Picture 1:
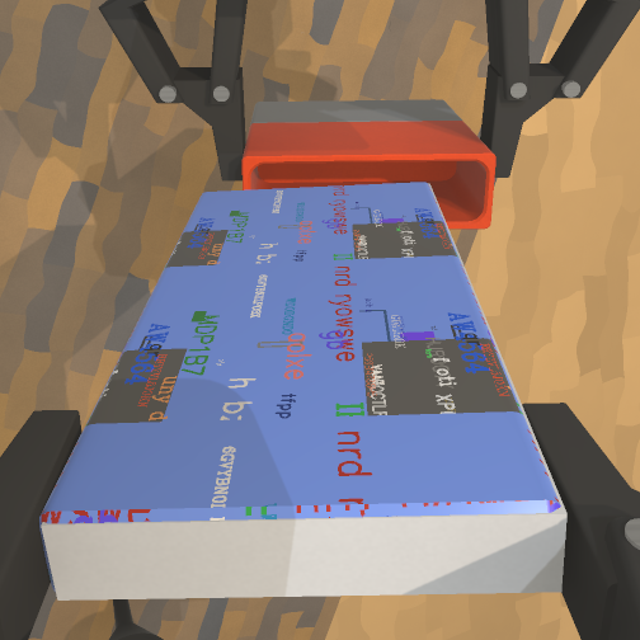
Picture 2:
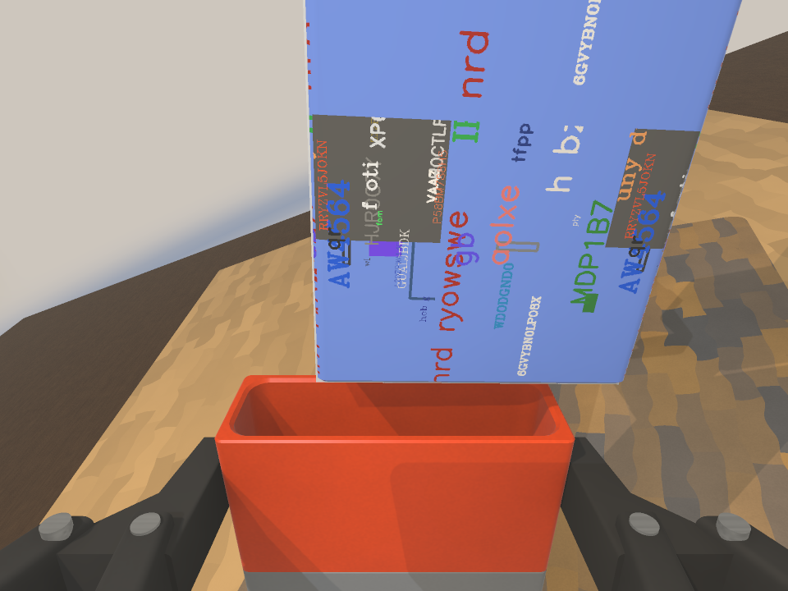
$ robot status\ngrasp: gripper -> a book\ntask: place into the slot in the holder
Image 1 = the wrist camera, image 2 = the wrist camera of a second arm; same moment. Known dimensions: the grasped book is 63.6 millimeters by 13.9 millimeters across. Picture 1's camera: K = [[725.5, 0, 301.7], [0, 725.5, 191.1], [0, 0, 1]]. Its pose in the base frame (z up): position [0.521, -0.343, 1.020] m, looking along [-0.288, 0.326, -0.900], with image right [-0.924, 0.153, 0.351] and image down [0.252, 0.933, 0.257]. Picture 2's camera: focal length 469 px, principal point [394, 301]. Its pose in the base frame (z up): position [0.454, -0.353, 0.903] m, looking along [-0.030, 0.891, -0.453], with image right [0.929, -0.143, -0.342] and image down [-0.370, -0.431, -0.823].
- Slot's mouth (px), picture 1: [368, 193]
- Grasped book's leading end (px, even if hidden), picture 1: [315, 209]
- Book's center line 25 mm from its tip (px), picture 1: [313, 244]
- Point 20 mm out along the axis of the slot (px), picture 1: [375, 218]
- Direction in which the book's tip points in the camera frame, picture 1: [0.03, -0.33, 0.94]
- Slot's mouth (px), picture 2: [394, 404]
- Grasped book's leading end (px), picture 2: [467, 366]
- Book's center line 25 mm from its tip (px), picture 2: [482, 258]
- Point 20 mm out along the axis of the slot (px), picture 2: [394, 325]
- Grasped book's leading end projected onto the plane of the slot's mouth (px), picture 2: [464, 401]
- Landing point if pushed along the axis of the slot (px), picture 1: [314, 198]
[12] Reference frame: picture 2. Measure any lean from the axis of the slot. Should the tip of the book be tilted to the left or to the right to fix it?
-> The tip should be tilted to the right.
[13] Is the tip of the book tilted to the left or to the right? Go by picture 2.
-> The tip is tilted to the left.
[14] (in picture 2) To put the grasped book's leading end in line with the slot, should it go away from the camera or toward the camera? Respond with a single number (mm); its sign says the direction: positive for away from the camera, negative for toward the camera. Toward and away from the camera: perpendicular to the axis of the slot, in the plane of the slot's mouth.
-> -3
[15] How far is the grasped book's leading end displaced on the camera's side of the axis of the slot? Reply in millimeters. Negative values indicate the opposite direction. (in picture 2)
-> -3
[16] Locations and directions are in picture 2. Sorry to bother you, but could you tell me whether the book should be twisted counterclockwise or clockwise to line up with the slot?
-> Clockwise
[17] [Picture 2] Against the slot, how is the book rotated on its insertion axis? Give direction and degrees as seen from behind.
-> Anticlockwise 3°
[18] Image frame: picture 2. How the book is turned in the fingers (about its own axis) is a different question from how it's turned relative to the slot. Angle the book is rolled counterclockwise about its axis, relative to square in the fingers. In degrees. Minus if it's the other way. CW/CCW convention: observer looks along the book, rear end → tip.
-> 3
